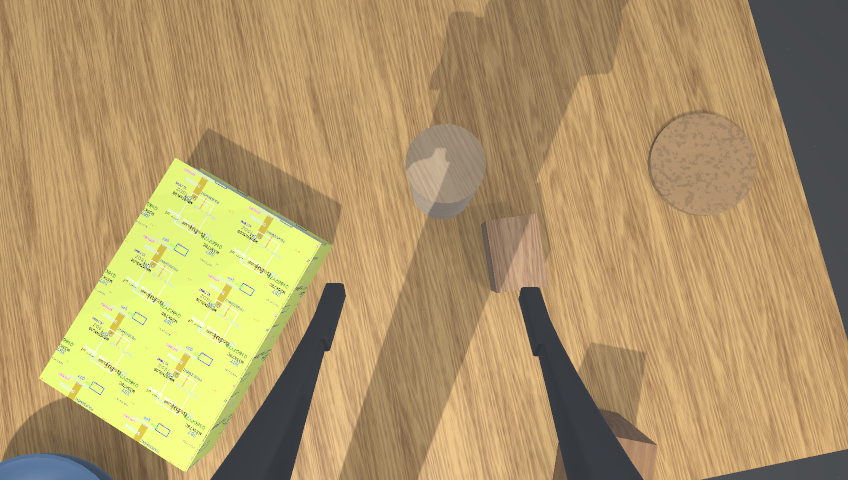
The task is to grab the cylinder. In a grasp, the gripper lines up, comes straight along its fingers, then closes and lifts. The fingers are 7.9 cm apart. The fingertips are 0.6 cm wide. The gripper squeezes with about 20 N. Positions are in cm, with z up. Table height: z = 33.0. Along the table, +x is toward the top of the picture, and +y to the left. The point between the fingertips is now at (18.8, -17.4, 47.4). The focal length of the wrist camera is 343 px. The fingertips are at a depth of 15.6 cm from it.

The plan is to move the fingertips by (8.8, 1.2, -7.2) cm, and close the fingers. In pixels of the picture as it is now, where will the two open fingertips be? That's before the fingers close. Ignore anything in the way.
(357, 150) and (473, 151)

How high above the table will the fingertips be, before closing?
7.2 cm

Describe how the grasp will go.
A finger hits the cylinder on the way in.

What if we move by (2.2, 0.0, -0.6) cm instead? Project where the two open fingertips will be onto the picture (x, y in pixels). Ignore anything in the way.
(349, 242) and (515, 245)

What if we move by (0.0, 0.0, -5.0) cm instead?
(366, 282) and (498, 284)
